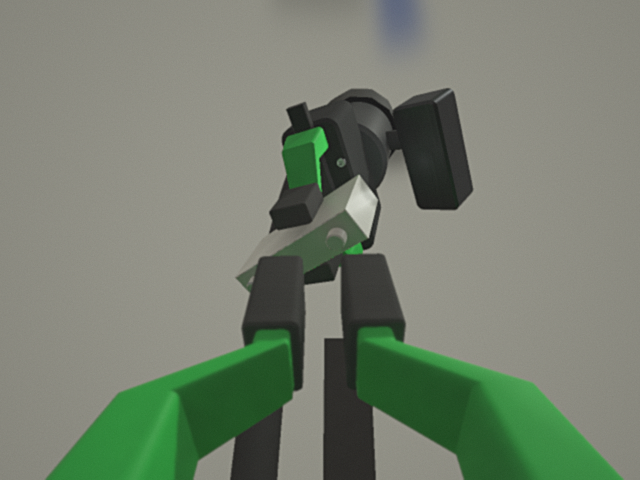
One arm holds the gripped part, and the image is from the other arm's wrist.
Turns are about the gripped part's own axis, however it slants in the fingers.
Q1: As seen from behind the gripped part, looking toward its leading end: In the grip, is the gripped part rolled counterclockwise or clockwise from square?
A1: clockwise

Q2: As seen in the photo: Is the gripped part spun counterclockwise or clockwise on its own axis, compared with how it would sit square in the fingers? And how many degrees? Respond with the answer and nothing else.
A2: counterclockwise, 20 deg

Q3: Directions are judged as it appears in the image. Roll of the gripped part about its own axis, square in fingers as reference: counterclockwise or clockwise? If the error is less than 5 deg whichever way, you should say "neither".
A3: counterclockwise

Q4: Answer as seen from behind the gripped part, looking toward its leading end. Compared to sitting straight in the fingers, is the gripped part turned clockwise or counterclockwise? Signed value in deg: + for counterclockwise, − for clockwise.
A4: -20
